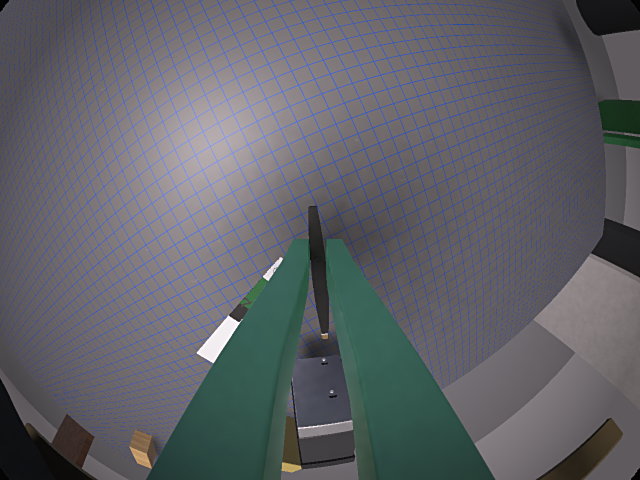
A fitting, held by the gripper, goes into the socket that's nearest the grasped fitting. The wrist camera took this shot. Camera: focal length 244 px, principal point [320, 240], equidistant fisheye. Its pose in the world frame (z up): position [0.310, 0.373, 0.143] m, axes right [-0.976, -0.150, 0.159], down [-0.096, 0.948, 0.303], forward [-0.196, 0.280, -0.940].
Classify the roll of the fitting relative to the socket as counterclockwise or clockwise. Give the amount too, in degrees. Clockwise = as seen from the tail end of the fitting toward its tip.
Unclear from this view: probably between 22.0° clockwise and 27.0° counterclockwise. I'd look again from closer, or from another side.
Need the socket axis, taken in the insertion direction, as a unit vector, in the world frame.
[-0.15, 0.99, 0.00]
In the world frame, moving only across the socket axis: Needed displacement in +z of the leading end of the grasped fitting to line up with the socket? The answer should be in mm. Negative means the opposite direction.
-3.4
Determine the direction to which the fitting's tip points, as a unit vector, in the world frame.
[-0.23, 0.97, 0.06]
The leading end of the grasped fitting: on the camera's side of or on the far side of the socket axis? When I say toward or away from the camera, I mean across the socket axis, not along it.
Camera's side
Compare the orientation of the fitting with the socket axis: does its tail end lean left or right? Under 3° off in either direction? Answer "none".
Left
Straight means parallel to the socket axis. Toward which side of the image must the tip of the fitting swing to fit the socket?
Left
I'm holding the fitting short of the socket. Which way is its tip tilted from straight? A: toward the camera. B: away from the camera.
A
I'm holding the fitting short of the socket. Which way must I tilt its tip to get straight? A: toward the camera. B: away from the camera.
B
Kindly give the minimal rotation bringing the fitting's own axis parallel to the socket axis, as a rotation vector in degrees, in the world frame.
[-4, -1, -4]
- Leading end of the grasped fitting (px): [325, 338]
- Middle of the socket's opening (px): [324, 363]
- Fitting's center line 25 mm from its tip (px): [321, 300]
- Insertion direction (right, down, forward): [0.00, 0.95, 0.31]
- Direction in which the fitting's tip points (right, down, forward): [0.09, 0.96, 0.26]
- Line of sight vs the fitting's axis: 51.9°
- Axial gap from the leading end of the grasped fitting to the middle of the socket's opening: 25.1 mm
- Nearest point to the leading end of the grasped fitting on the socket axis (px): [325, 334]
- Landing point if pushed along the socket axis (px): [325, 367]
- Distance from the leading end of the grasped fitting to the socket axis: 3.4 mm
